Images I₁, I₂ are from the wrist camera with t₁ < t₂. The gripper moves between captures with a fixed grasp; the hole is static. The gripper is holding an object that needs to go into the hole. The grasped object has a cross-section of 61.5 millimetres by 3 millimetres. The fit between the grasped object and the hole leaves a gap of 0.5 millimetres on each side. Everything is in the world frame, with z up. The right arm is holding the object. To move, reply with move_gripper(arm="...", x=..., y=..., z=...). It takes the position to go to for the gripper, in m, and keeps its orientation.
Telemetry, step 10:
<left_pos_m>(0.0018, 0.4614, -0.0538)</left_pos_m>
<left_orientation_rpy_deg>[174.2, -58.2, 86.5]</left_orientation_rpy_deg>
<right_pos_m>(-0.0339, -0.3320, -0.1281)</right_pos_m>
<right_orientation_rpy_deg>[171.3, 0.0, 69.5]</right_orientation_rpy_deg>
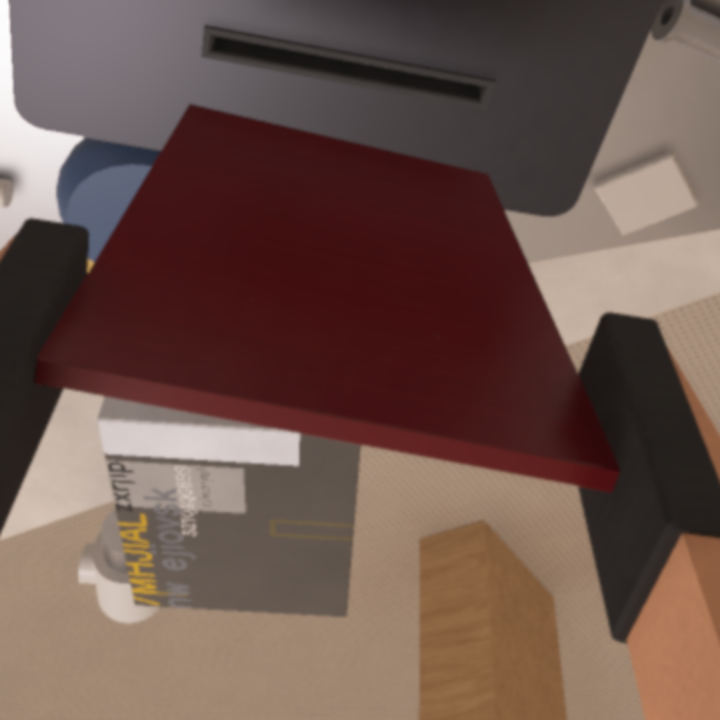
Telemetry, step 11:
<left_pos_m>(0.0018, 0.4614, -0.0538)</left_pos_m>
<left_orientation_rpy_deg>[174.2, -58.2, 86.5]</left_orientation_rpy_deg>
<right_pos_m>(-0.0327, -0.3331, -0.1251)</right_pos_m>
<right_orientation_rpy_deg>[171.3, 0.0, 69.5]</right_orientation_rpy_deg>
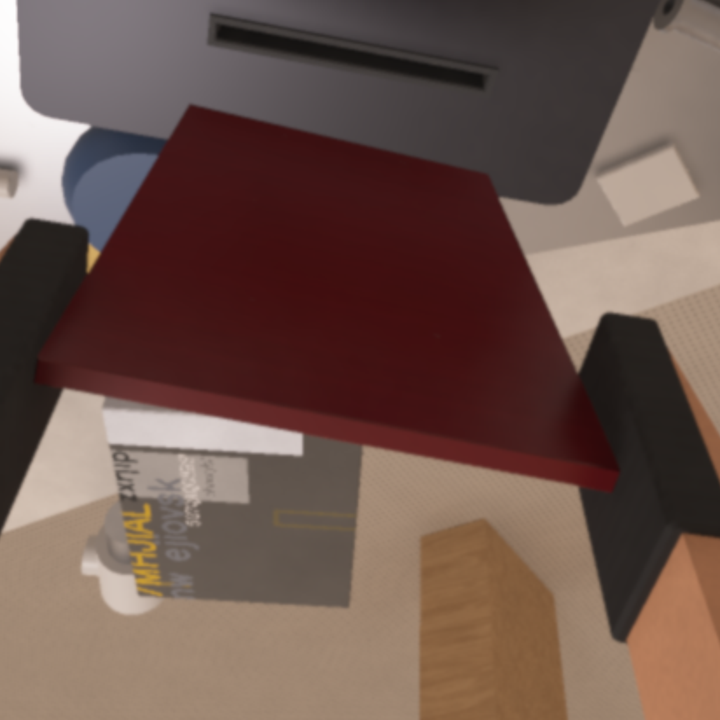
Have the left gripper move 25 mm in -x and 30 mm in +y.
move_gripper(arm="left", x=-0.0232, y=0.4914, z=-0.0538)
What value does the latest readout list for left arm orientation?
[174.2, -58.2, 86.5]
